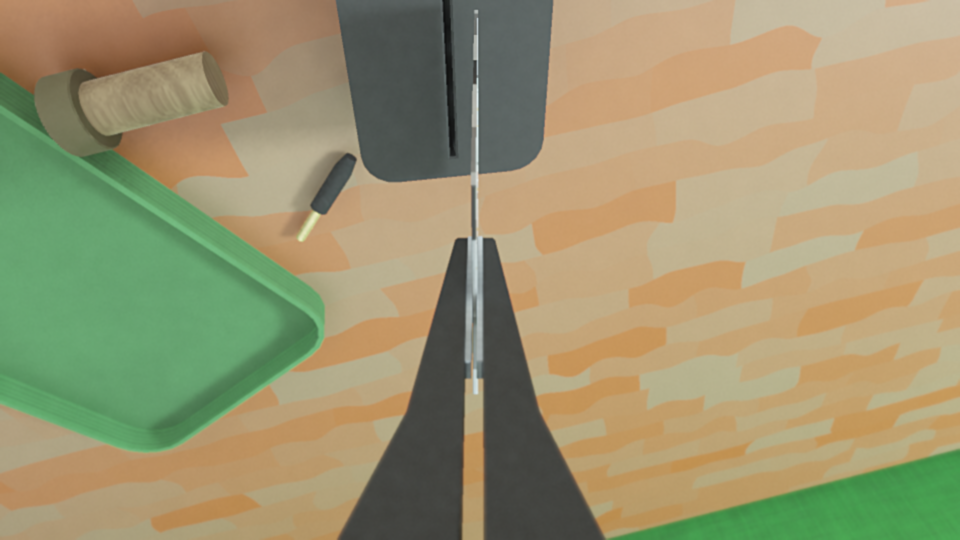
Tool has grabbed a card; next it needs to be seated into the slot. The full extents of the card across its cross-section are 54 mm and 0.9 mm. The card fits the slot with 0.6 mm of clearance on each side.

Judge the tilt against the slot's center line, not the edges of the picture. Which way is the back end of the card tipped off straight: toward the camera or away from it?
The back end is tipped toward the camera.

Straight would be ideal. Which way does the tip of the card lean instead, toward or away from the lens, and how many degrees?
Away from the lens, 3.4°

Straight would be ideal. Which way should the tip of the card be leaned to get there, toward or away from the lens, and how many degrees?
Toward the lens, 3.4°

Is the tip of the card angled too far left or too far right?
Too far right

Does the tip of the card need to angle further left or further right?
Further left

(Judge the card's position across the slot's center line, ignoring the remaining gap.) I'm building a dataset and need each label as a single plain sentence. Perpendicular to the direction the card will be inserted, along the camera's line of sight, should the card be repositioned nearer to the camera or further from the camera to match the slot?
It should be repositioned nearer to the camera.

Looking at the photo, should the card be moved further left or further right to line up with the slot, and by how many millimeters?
Further left, 5 mm

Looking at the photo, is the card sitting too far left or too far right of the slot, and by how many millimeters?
Too far right, 5 mm
